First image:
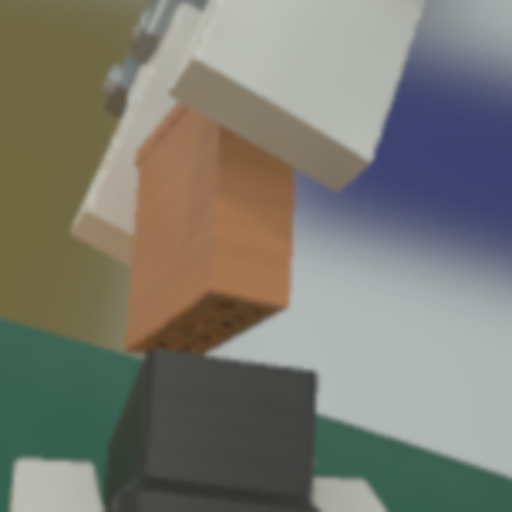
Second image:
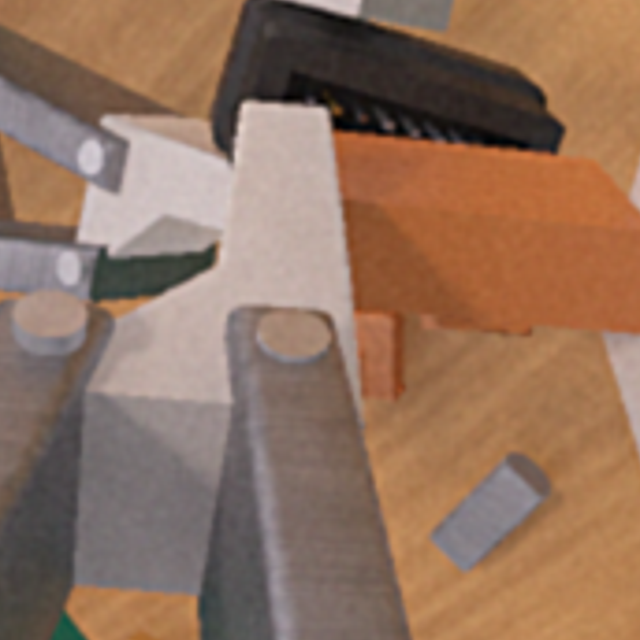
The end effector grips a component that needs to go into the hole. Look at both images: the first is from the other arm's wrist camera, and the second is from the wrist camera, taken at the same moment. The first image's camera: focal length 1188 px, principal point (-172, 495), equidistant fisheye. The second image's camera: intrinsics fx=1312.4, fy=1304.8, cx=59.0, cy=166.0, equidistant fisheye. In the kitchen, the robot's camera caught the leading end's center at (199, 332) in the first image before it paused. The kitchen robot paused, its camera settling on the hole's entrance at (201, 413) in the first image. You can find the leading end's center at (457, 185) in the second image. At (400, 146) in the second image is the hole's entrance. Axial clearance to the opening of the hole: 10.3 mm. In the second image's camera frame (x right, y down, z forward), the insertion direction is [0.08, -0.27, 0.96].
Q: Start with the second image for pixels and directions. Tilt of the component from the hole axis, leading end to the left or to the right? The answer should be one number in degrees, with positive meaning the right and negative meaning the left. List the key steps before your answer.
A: Leading end at (457, 185)
20 mm back along its center line: (486, 247)
If it were straight, that would be at (505, 252)
The difference has a component of 19.3 px to the left
At about 11.2 px/mm, that's 19.3 / 11.2 = 1.7 mm
Its rear end leans asin(1.7 / 20) = 5° that way, so its leading end points to the right
Final answer: 5

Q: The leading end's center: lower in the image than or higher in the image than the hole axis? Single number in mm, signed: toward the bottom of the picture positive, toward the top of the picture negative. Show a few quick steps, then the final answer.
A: Leading end at (457, 185), hole at (400, 146)
Gap along the axis ≈ 10.3 mm
Pushed straight in, it lands at (438, 158)
Its miss has a component of 10.3 px toward the bottom of the picture
Scale that way ≈ 9.04 px/mm
Offset = 10.3 / 9.04 = 1.1 mm
Final answer: 1.1

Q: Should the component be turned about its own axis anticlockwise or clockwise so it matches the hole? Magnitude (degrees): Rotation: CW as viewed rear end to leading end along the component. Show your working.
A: Across its leading end, its midline runs from (324, 171) to (587, 199)
Matched to the hole, that would run from (330, 145) to (579, 225)
So it's rolled about 12° anticlockwise
Final answer: Clockwise, 12 degrees
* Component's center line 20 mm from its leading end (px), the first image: (210, 159)
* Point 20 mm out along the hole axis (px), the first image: (211, 232)
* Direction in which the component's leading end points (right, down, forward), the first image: [-0.14, 0.98, -0.10]
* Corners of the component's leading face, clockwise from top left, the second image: (329, 130), (593, 158), (580, 239), (319, 212)
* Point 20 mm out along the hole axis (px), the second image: (436, 202)
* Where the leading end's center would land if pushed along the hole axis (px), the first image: (193, 425)

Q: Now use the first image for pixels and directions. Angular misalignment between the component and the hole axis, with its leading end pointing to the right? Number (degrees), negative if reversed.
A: -1
